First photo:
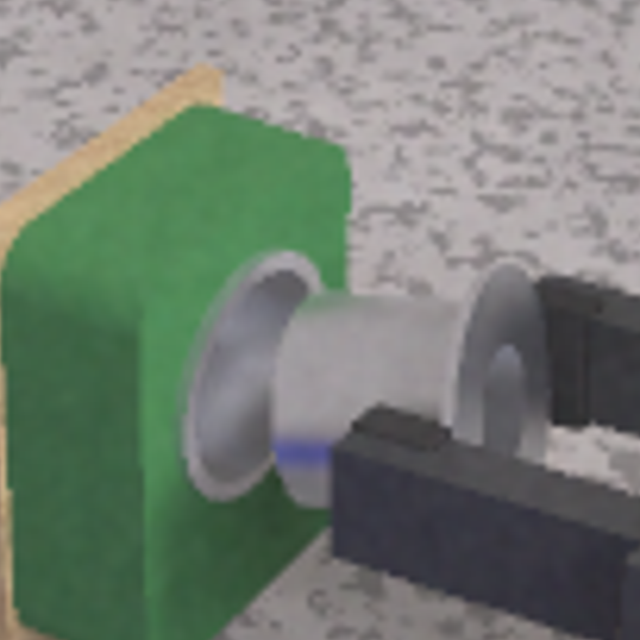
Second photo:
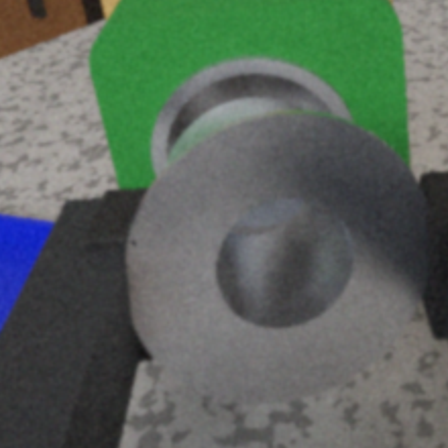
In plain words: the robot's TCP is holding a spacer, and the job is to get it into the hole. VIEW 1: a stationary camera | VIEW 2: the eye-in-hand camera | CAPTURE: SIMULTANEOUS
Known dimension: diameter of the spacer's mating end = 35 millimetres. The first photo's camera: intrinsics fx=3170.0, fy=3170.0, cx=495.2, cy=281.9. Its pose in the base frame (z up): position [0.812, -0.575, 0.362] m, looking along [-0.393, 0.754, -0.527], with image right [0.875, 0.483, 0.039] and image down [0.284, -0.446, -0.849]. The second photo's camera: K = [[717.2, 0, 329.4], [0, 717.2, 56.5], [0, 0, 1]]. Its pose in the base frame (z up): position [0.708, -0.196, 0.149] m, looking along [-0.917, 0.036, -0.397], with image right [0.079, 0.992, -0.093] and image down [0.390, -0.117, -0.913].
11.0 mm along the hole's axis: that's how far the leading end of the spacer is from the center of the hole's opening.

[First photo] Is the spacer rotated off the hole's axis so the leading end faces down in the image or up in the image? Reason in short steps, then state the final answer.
Leading end at (314, 398)
30 mm back along its center line: (488, 409)
If it were straight, that would be at (475, 455)
The difference has a component of 47.1 px up in the image
At about 6.28 px/mm, that's 47.1 / 6.28 = 7.5 mm
Its tail end leans asin(7.5 / 30) = 14° that way, so its leading end points down in the image
Answer: down
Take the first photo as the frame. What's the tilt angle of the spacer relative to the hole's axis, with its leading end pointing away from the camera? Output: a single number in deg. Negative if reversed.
-2
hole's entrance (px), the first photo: (257, 376)
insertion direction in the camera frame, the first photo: [-0.87, -0.28, 0.39]
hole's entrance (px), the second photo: (255, 153)
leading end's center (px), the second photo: (254, 184)
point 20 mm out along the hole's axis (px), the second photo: (254, 210)
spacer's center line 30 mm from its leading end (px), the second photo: (283, 256)
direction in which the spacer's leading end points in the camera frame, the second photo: [-0.25, -0.20, 0.95]
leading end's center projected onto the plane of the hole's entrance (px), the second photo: (255, 155)
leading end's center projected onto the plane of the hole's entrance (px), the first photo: (257, 378)
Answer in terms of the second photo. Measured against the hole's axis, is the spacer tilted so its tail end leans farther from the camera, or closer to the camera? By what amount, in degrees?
closer, 12 degrees
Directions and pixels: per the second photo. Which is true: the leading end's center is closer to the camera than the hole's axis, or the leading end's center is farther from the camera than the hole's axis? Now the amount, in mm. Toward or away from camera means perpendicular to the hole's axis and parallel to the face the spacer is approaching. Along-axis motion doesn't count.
farther, 0.4 mm
